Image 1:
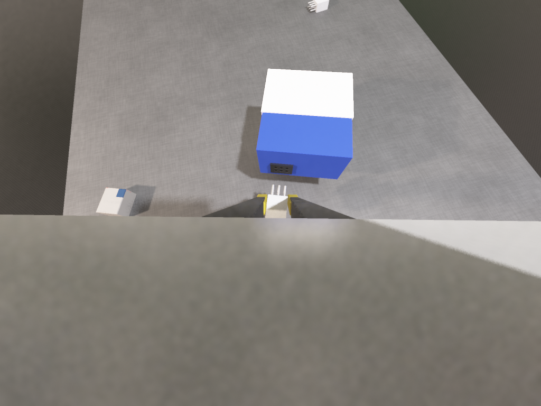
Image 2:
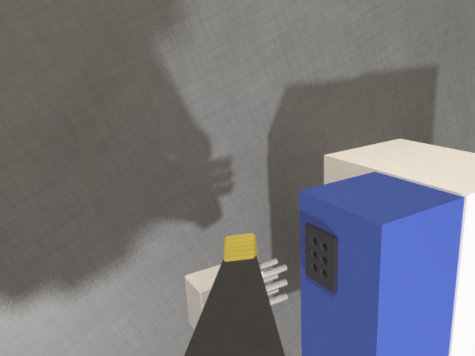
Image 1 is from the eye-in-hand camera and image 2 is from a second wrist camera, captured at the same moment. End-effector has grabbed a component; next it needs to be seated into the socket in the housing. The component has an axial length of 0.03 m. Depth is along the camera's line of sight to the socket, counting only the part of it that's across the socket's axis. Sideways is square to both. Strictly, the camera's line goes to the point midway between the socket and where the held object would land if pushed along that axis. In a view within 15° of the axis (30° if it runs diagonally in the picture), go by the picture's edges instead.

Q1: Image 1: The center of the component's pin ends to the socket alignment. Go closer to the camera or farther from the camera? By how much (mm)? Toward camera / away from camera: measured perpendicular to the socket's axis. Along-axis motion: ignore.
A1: farther, 4 mm
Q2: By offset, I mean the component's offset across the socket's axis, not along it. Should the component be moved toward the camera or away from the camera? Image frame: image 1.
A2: away from the camera
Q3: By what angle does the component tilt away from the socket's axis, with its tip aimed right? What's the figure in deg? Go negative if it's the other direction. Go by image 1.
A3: 0
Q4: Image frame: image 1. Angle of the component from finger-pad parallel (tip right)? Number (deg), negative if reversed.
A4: 6
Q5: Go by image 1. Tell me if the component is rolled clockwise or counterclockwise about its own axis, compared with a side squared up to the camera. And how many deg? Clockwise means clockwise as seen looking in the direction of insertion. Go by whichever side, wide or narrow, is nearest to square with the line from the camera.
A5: Hard to tell from this view: probably between 15 degrees clockwise and 18 degrees counterclockwise. A closer look or another angle would help.
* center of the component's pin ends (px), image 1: (279, 186)
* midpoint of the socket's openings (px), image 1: (281, 169)
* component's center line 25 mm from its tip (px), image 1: (276, 215)
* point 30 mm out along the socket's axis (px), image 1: (277, 200)
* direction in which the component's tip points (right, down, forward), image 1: [0.12, -0.95, 0.30]
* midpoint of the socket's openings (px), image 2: (318, 257)
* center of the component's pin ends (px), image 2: (281, 278)
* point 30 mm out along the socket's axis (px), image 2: (244, 284)
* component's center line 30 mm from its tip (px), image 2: (194, 308)
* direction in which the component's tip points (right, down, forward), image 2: [0.87, -0.19, 0.46]
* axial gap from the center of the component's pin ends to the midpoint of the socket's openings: 19 mm
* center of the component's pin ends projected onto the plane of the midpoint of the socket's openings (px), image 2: (326, 262)
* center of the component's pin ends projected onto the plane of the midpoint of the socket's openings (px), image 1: (281, 167)
